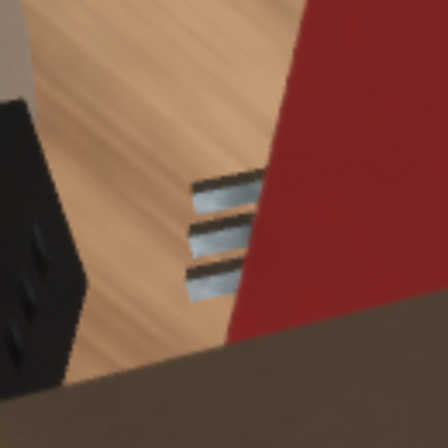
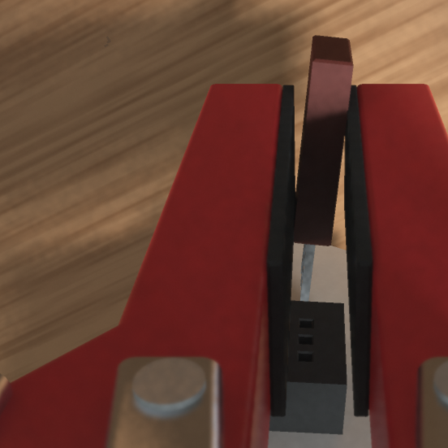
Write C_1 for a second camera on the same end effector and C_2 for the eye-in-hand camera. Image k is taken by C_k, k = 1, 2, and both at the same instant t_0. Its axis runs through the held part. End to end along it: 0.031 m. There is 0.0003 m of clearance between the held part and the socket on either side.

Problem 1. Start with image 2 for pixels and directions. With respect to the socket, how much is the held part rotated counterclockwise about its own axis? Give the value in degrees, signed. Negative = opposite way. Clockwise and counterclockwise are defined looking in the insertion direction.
0
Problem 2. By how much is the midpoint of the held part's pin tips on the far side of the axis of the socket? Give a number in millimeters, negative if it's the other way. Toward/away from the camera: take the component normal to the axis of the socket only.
1.0
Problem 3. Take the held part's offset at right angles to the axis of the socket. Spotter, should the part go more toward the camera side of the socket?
Yes
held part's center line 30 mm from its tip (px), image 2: (331, 53)
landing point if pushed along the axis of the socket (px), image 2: (301, 334)
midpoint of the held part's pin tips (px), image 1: (191, 241)
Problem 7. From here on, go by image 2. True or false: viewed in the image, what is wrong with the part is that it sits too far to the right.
False
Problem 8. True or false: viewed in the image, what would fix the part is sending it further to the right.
True
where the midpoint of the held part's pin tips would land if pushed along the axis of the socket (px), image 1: (27, 273)
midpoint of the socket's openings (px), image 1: (27, 298)
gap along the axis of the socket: 7.4 mm
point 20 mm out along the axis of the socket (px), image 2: (315, 200)
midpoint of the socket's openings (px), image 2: (305, 339)
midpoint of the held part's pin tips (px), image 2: (304, 285)
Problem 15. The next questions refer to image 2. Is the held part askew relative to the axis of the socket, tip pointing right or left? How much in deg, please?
left, 3 degrees
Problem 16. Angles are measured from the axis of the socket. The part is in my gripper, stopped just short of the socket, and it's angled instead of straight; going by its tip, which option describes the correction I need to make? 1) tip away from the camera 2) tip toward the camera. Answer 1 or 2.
1
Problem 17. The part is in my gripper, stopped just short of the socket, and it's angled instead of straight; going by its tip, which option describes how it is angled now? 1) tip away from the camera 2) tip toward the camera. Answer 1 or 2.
2
